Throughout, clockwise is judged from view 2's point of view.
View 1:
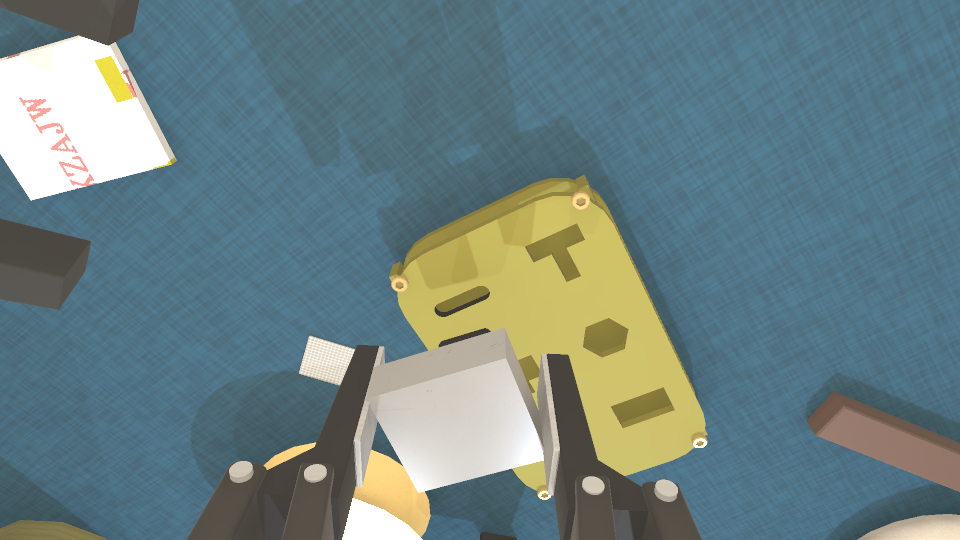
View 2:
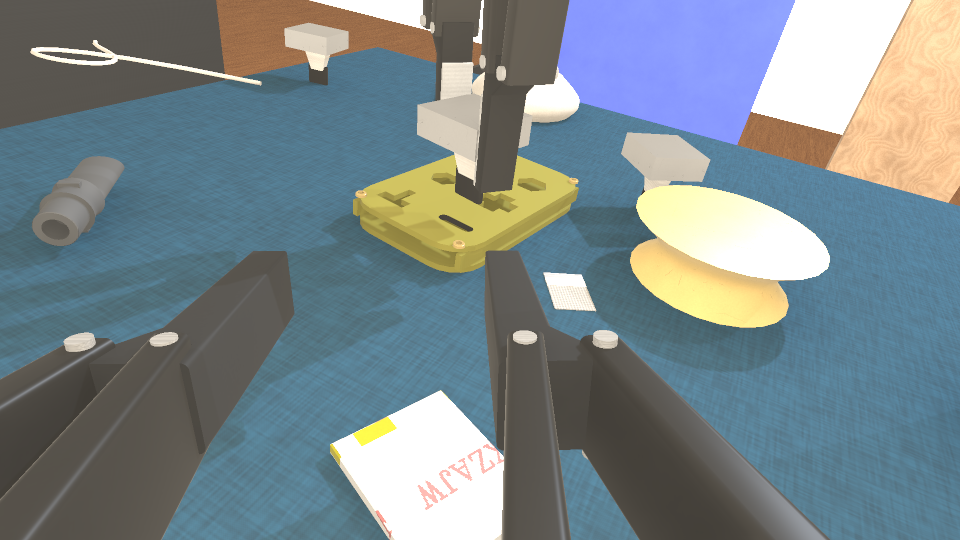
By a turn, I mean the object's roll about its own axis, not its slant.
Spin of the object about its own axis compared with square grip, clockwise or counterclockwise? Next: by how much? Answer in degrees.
counterclockwise, 22.8°
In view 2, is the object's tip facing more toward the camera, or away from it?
away
